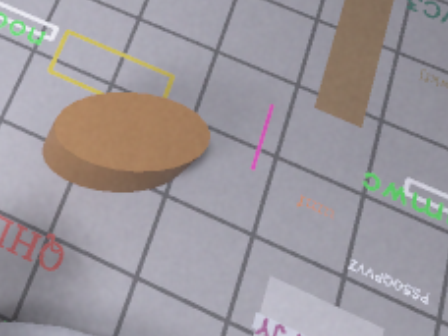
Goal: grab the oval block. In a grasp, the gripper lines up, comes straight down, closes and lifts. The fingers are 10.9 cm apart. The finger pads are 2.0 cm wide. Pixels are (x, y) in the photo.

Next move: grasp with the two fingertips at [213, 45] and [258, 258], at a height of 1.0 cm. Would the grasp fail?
Yes.
